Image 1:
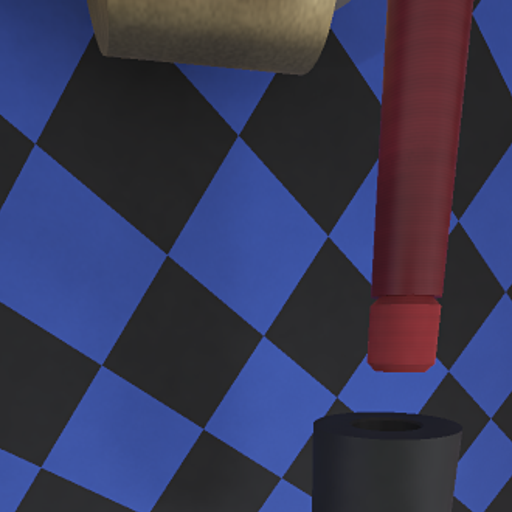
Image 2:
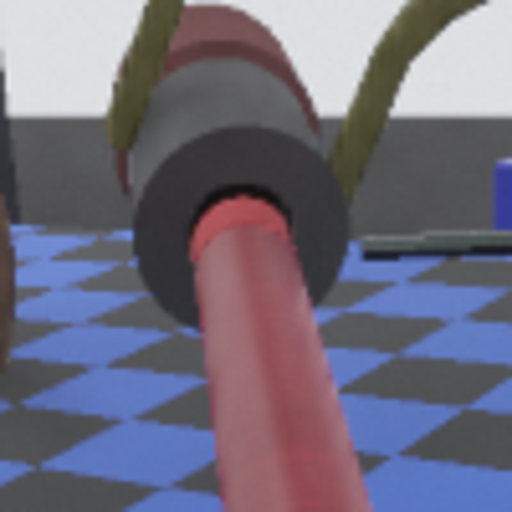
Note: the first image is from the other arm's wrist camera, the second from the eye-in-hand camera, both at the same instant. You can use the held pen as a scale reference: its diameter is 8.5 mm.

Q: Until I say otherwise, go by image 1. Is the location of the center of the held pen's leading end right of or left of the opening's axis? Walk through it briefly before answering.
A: Leading end at (399,371), opening at (386,423)
Gap along the axis ≈ 6.9 mm
Pushed straight in, it lands at (395,425)
Its miss has a component of 9.4 px right
Scale that way ≈ 7.55 px/mm
Offset = 9.4 / 7.55 = 1.2 mm
So: right
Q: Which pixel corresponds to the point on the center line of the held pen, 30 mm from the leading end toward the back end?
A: (424,70)
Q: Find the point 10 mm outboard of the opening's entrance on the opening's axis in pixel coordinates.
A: (391,345)
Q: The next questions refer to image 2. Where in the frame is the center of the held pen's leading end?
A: (240,243)
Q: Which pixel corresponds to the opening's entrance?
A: (241,235)
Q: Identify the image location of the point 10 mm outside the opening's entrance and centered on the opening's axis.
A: (250,269)
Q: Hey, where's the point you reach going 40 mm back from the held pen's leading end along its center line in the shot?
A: (280,435)
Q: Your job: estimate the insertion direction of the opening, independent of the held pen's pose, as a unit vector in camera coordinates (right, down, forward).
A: [0.00, -0.47, 0.88]
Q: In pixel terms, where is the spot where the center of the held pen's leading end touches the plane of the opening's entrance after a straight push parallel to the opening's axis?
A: (234,221)
